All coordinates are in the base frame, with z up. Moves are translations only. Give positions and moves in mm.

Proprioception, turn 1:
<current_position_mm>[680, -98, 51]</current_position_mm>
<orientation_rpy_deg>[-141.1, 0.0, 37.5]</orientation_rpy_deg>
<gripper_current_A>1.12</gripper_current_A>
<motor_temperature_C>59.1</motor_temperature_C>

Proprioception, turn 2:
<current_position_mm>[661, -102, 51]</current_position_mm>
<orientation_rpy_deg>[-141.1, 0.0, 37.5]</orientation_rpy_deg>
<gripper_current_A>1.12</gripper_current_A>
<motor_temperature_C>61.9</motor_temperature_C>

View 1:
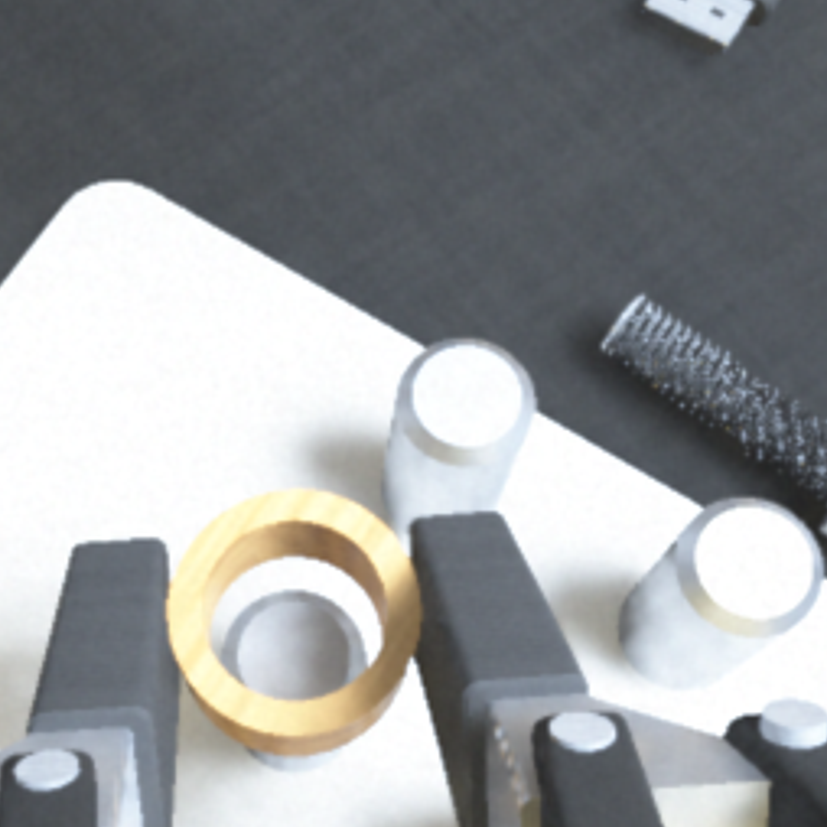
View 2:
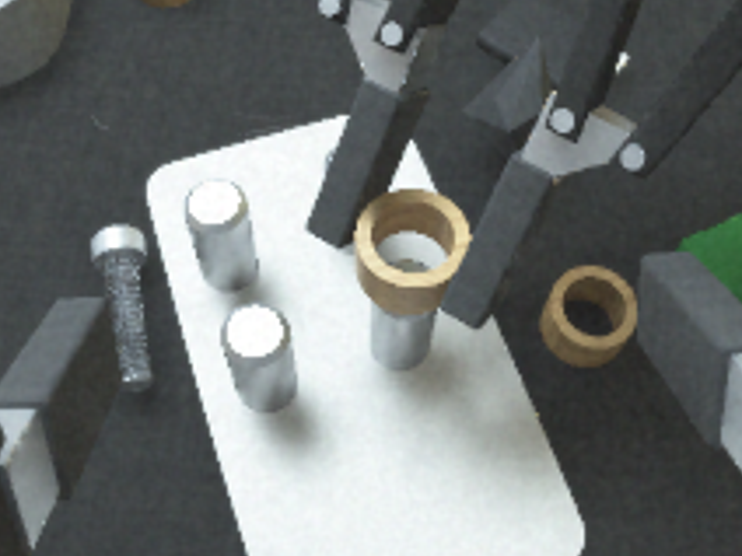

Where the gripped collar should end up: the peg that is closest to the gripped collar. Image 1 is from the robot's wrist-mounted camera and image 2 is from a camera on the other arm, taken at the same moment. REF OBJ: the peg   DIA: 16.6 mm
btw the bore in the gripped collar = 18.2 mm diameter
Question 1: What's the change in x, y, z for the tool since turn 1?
[-19, -4, 0]

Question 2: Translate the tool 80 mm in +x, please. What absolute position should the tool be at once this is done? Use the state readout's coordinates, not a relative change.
[741, -102, 51]
